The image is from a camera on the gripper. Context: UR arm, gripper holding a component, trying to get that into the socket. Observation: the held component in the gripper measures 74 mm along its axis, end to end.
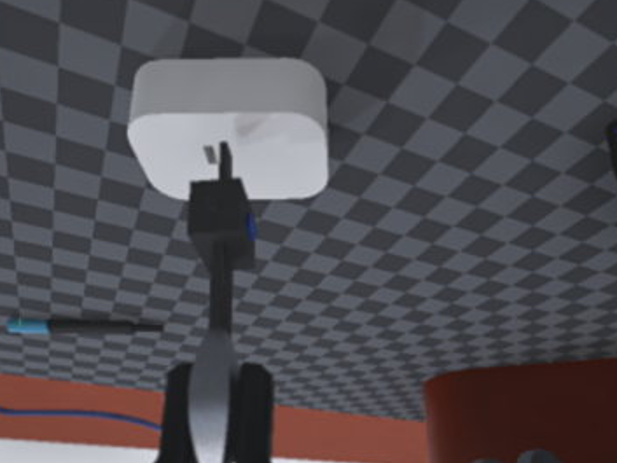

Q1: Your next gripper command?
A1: Turn the component 3.2 deg clockwise, as seen from its rear end. Shift the component 3.4 mm left and 6.0 mm away from the camera. Then push it straight in.
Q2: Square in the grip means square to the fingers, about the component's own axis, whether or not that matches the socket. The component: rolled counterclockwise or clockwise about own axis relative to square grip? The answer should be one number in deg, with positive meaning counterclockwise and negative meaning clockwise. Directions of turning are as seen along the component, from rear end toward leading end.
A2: +3.3
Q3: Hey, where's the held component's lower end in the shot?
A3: (226, 149)
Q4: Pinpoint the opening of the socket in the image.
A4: (210, 155)
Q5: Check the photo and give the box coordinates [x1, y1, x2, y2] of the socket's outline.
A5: [202, 146, 218, 164]
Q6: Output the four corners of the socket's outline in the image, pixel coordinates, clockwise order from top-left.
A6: (202, 146), (212, 146), (218, 164), (208, 164)
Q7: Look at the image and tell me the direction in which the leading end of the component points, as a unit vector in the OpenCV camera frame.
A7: [-0.05, -0.94, 0.35]
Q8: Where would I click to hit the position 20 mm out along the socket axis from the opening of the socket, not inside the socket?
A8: (205, 228)
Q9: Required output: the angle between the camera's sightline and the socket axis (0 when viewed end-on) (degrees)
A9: 50.6
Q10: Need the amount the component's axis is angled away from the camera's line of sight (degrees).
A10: 48.2
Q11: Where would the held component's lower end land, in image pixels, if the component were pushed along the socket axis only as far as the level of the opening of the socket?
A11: (227, 140)
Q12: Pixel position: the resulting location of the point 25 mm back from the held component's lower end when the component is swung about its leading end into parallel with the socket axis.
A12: (220, 245)
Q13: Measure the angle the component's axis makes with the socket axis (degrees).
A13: 2.1
